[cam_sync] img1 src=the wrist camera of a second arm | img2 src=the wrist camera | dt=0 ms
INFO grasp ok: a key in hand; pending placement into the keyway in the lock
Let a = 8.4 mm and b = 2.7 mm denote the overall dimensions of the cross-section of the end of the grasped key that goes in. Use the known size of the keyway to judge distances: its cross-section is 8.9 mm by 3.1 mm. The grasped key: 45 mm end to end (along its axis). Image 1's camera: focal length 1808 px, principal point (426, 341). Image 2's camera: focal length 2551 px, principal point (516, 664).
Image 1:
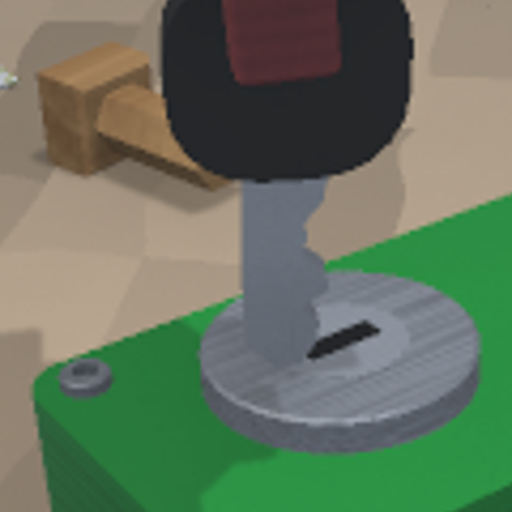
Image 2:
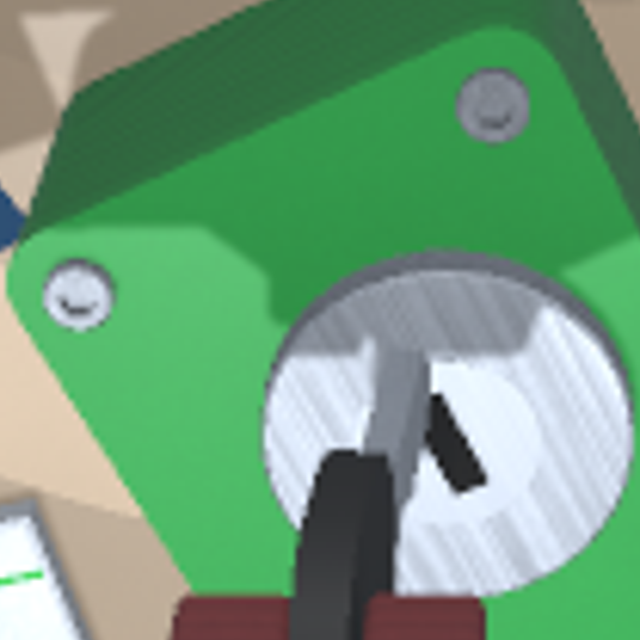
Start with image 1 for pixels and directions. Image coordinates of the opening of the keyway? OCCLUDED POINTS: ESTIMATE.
(339, 340)
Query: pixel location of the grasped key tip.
(286, 357)
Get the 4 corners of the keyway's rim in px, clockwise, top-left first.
(295, 348), (366, 320), (383, 332), (312, 361)
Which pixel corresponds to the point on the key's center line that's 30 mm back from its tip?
(286, 102)
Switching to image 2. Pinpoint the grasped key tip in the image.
(412, 378)
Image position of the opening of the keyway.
(447, 444)
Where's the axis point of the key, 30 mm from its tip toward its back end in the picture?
(355, 602)
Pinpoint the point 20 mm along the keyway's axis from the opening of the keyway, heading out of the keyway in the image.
(445, 580)
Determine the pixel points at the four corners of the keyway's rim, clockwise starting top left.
(404, 406), (440, 390), (490, 481), (454, 496)
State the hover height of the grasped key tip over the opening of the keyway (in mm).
0 mm
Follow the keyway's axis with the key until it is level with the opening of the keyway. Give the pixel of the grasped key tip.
(412, 376)
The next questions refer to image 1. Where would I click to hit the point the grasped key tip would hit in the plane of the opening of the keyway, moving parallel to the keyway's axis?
(286, 360)
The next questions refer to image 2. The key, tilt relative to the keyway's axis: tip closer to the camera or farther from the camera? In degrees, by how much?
closer, 3 degrees
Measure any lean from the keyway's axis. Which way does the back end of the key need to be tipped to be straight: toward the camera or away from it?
The back end needs to be tipped toward the camera.
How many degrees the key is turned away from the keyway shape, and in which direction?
25° clockwise
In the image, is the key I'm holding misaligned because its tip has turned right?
Yes
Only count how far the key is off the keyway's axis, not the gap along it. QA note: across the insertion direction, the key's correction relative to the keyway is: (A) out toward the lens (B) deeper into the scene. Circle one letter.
B
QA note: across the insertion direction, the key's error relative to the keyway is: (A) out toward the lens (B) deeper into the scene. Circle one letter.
A
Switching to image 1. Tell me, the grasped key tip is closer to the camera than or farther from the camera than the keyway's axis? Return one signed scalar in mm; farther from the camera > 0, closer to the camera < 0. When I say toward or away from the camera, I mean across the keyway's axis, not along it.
-3
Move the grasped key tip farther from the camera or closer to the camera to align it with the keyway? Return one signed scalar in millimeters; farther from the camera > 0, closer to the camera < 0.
+3
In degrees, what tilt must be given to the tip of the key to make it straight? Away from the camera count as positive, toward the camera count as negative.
-6°
